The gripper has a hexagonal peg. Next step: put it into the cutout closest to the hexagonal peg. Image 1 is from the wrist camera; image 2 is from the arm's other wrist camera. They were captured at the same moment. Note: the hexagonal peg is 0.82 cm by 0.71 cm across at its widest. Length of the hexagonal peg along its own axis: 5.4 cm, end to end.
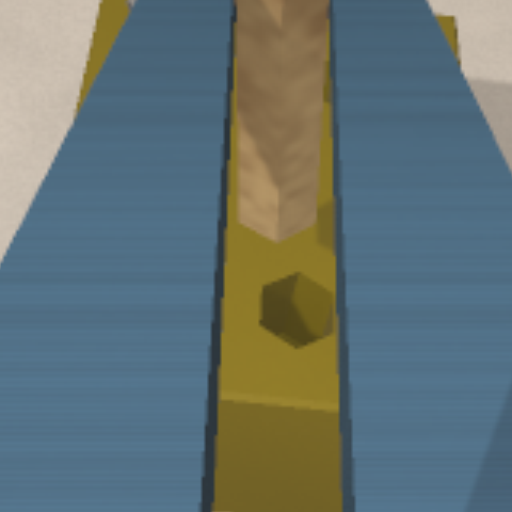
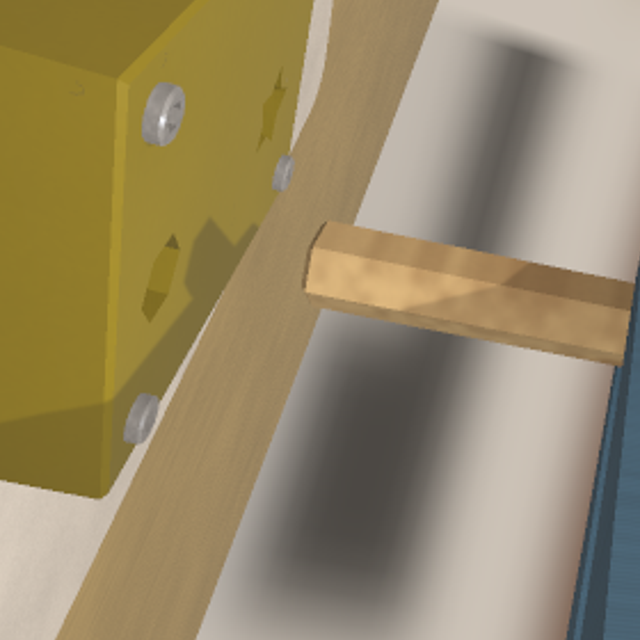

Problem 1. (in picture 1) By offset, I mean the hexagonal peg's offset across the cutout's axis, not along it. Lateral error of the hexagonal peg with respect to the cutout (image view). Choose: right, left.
Left

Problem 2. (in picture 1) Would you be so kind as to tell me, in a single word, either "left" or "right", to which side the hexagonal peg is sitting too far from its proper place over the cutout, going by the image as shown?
left

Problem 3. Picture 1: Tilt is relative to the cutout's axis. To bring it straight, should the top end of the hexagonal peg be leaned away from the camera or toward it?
Lean it 5 degrees away from the camera.

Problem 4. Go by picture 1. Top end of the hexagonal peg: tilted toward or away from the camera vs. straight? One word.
toward

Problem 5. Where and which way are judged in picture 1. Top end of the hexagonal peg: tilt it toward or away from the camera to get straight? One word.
away

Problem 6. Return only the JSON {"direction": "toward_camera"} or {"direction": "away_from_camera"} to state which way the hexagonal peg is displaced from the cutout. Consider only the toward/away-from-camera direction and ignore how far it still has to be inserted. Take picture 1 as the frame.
{"direction": "away_from_camera"}

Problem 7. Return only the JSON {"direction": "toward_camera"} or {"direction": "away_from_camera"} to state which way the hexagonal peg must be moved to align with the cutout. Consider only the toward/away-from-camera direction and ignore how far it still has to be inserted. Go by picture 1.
{"direction": "toward_camera"}

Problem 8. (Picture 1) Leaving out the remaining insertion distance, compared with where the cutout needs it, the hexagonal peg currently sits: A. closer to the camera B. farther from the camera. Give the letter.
B

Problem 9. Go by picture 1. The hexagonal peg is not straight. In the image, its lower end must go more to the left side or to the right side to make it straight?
left

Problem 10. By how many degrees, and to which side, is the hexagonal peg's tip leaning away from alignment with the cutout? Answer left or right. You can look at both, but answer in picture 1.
7 degrees, right
